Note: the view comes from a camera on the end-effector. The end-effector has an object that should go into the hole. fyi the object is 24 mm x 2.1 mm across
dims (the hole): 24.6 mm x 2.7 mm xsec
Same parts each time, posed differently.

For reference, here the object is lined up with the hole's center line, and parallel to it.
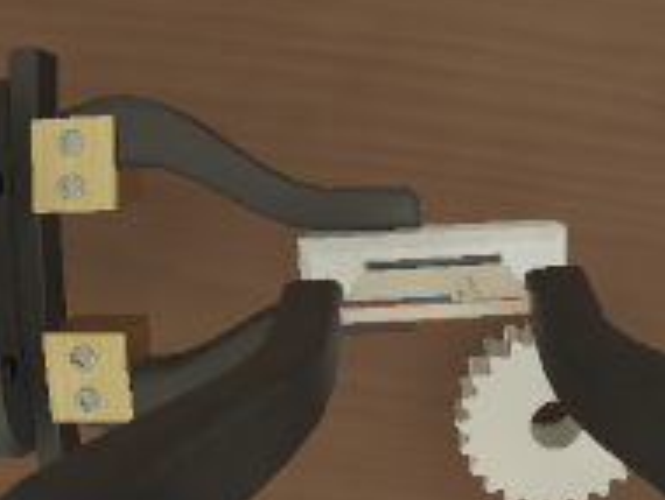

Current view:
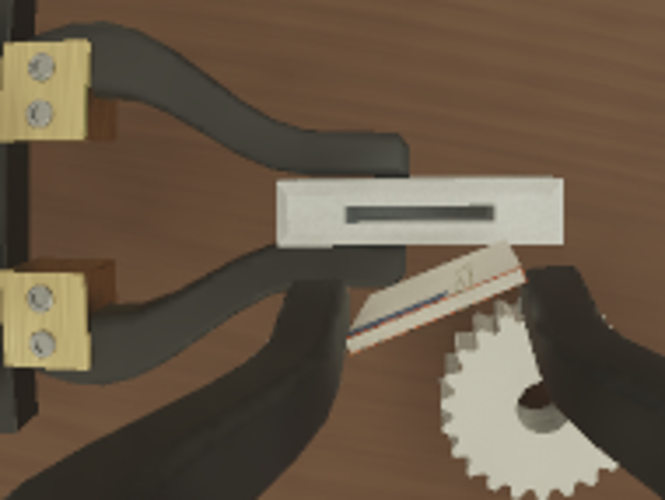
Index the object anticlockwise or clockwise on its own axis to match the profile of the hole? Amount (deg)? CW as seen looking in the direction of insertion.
clockwise, 23°
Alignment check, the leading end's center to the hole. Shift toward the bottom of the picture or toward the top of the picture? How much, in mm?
up, 9.6 mm
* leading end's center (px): (440, 272)
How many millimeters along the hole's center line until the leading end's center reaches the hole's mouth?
Hard to tell from nearly end-on: probably 0 to 7 mm. A side view would settle it.

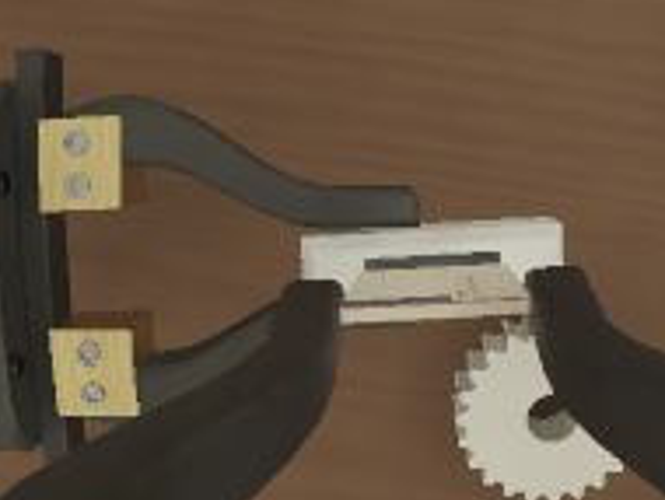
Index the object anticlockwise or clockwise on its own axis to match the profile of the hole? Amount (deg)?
0°
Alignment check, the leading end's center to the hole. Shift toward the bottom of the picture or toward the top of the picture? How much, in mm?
0.0 mm
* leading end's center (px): (433, 273)
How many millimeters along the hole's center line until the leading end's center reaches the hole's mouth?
Hard to tell from nearly end-on: probably 5 to 20 mm. A side view would settle it.

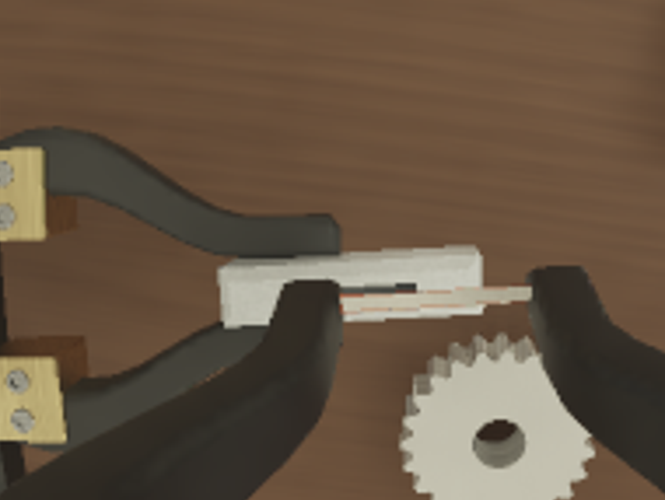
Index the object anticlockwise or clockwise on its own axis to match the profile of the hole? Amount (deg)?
0°
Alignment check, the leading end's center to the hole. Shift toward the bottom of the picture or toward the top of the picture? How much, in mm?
down, 0.5 mm
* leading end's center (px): (423, 302)
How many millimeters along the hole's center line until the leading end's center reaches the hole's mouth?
Hard to tell from nearly end-on: probably 3 to 18 mm. A side view would settle it.

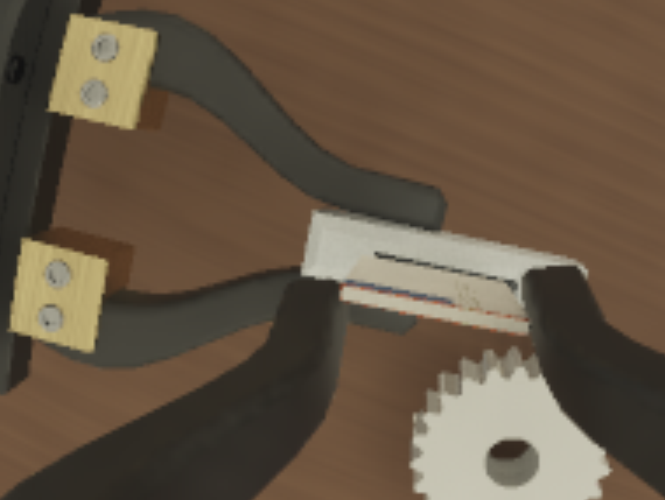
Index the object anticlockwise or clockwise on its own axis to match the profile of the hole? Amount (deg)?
clockwise, 1°
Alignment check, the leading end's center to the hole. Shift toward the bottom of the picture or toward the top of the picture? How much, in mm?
down, 0.3 mm
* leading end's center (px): (433, 274)
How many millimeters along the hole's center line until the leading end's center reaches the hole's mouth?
Hard to tell from nearly end-on: probably 0 to 9 mm. A side view would settle it.

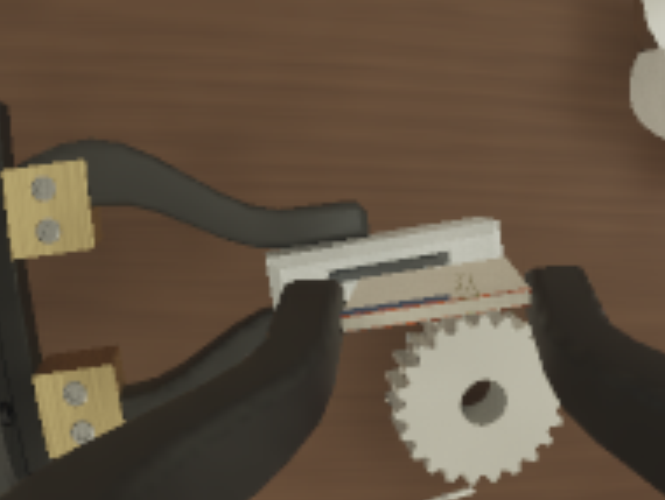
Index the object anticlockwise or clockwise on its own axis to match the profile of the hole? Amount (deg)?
clockwise, 1°
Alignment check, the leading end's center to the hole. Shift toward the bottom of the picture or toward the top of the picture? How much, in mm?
down, 2.4 mm
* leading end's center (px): (433, 273)
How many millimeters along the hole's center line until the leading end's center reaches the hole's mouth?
Hard to tell from nearly end-on: probably 19 to 36 mm. A side view would settle it.

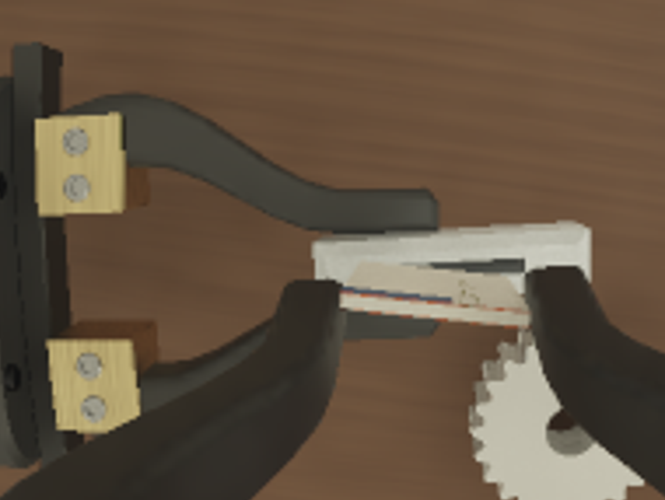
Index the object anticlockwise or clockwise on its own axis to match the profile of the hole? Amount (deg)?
anticlockwise, 9°
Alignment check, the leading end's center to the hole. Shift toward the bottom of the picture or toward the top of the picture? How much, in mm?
up, 0.1 mm
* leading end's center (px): (433, 274)
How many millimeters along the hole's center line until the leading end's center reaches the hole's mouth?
Hard to tell from nearly end-on: probably 0 to 12 mm. A side view would settle it.

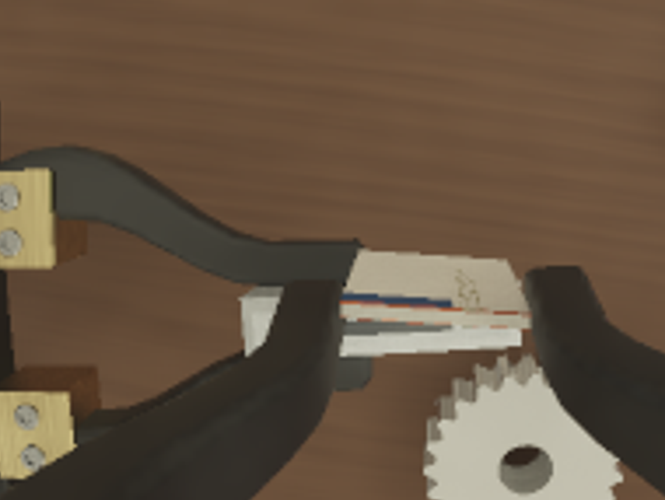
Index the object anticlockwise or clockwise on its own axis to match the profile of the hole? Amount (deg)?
anticlockwise, 7°
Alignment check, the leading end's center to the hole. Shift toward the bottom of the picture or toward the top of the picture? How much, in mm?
down, 11.2 mm
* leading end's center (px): (432, 261)
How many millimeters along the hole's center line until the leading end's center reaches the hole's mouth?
Hard to tell from nearly end-on: probably 0 to 8 mm. A side view would settle it.
